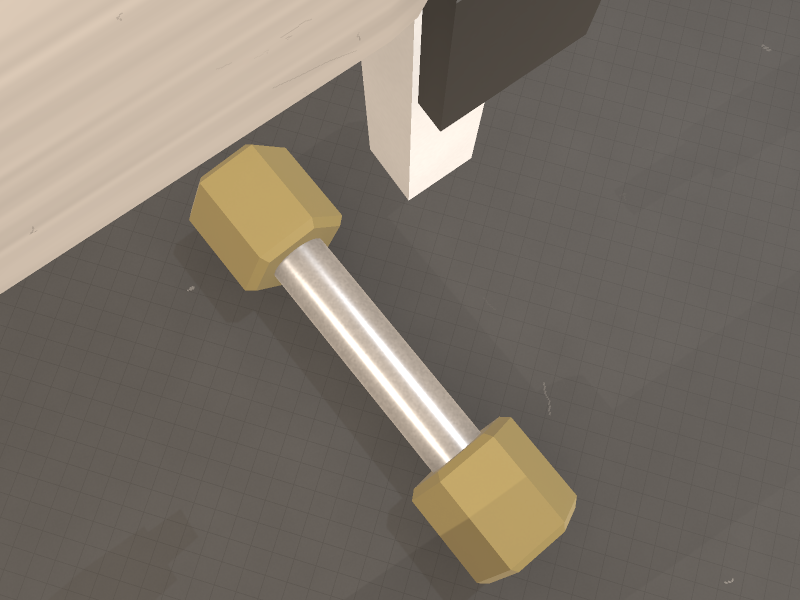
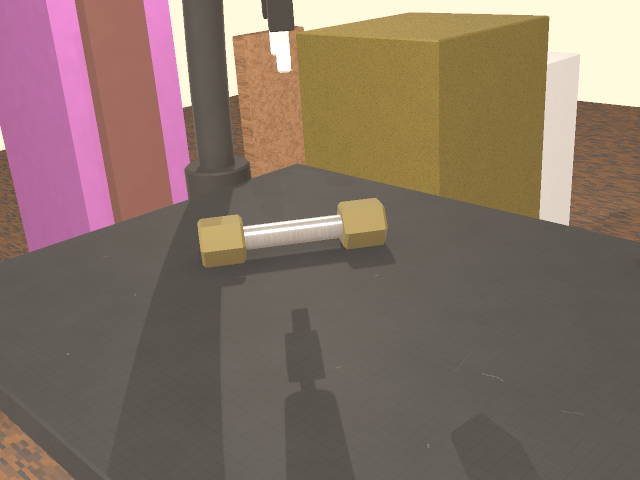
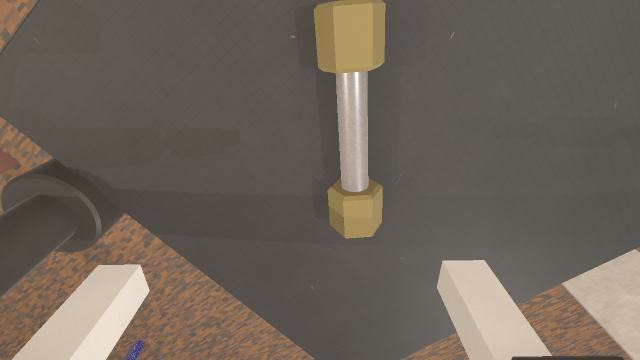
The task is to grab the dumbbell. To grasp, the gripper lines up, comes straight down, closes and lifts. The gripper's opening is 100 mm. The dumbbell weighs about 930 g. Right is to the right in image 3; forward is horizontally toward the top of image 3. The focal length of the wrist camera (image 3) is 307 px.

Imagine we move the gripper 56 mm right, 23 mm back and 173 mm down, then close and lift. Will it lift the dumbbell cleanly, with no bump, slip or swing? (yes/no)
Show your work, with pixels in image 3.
Open fingertips: (314, 151) and (427, 149)
Their height above the table: 13 mm
Way in: clear.
The fingers overlap it by 21 mm from their tips.
Width at the pads: 26 mm
Once gripped, the pads press on it about 10° from head-on.
Weight: about 930 g
Center of mass: (353, 132), 20 mm horizontally from the middle of where it's gripped
That's more twist than the pads can resist.
Answer: no

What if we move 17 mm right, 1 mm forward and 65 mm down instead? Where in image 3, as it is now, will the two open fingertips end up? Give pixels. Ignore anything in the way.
(239, 183) and (426, 181)

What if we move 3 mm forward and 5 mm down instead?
(152, 257) and (434, 253)

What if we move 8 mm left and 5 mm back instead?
(128, 284) and (411, 281)

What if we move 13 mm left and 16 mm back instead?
(124, 307) and (394, 304)

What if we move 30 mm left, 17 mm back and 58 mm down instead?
(154, 219) and (339, 217)

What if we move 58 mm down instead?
(204, 192) and (398, 189)

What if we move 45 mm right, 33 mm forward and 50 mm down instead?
(287, 134) and (513, 131)
